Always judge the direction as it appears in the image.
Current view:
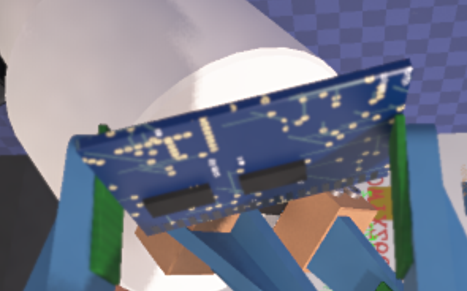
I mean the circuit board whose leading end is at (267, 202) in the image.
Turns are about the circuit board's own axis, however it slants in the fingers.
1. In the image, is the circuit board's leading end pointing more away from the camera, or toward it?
Away
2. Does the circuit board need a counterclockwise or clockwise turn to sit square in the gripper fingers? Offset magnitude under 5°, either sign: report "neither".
Clockwise
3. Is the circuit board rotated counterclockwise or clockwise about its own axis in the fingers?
Counterclockwise
